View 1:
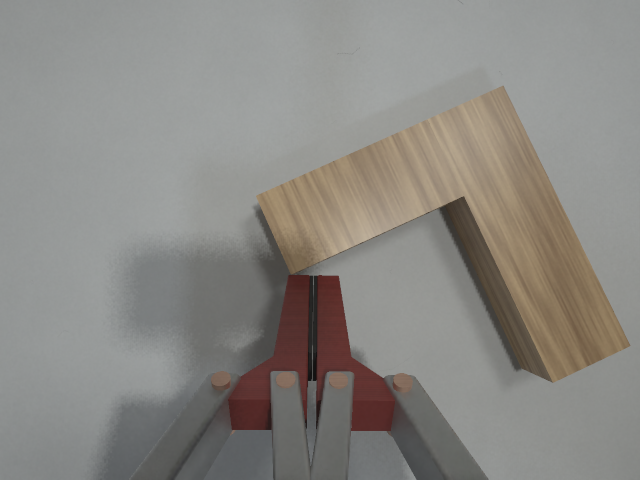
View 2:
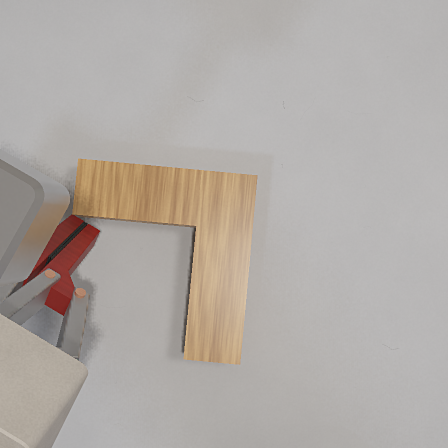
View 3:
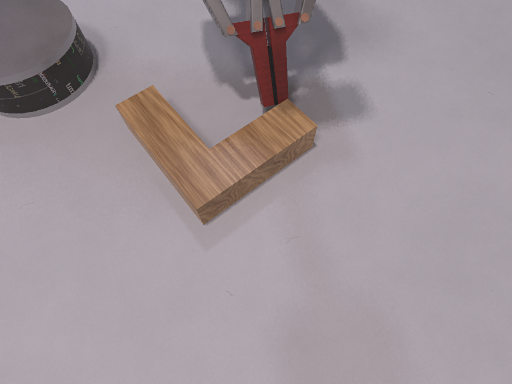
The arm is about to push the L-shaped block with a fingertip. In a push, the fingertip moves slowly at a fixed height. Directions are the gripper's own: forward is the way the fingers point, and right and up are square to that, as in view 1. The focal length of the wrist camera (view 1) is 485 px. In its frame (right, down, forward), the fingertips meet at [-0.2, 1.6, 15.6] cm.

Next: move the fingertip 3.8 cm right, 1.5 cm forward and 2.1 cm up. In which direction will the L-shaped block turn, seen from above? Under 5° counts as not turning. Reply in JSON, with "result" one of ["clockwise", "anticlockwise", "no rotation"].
{"result": "clockwise"}

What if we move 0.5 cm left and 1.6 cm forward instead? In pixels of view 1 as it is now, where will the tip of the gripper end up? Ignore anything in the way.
[300, 260]
